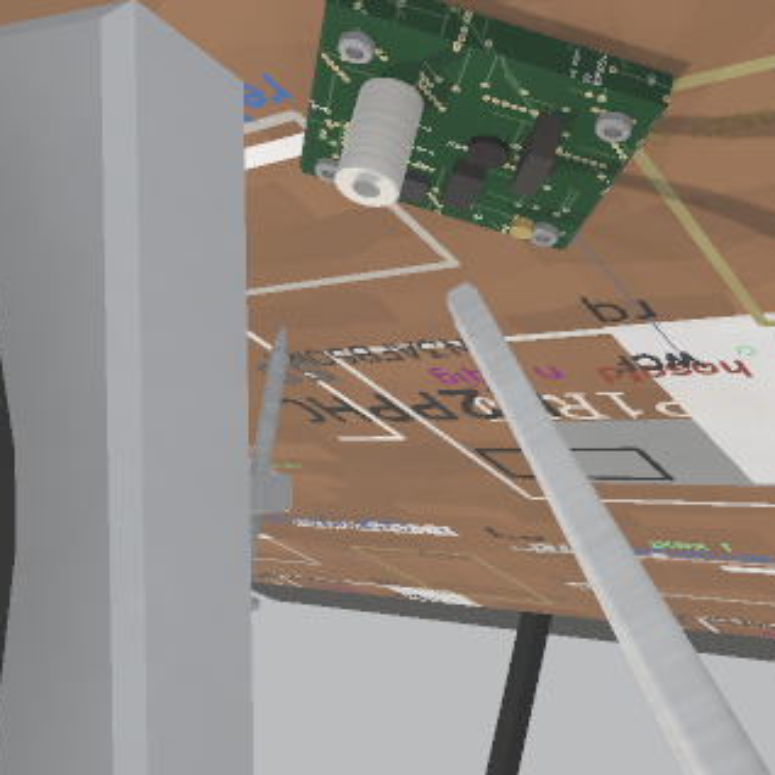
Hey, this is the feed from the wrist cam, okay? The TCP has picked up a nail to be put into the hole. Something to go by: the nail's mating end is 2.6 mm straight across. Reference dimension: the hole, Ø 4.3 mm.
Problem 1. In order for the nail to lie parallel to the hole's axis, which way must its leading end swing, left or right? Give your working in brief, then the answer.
Leading end at [283, 327]
30 mm back along its center line: [252, 516]
If it were straight, that would be at [227, 517]
The difference has a component of 23.6 px right
At about 7.18 px/mm, that's 23.6 / 7.18 = 3.3 mm
Its tail end leans asin(3.3 / 30) = 6° that way, so its leading end points left
Answer: Right

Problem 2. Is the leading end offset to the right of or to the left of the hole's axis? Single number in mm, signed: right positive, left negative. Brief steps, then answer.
Leading end at [283, 327], hole at [366, 189]
Gap along the axis ≈ 21.5 mm
Pushed straight in, it lands at [321, 200]
Its miss has a component of 40.3 px left
Scale that way ≈ 6.71 px/mm
Offset = 40.3 / 6.71 = 6.0 mm
Answer: -6.0

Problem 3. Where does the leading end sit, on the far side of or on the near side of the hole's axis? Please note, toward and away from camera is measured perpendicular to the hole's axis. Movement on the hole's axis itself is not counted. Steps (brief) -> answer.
Leading end at [283, 327], hole at [366, 189]
Gap along the axis ≈ 21.5 mm
Pushed straight in, it lands at [321, 200]
Its miss has a component of 23.4 px to the far side
Scale that way ≈ 3.37 px/mm
Offset = 23.4 / 3.37 = 6.9 mm
Answer: Far side

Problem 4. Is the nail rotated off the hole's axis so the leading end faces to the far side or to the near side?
Far side
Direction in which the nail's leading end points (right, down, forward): [0.13, -0.93, 0.35]
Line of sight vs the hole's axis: 60°
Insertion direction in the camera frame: [0.25, -0.94, 0.24]
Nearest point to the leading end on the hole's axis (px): [328, 321]
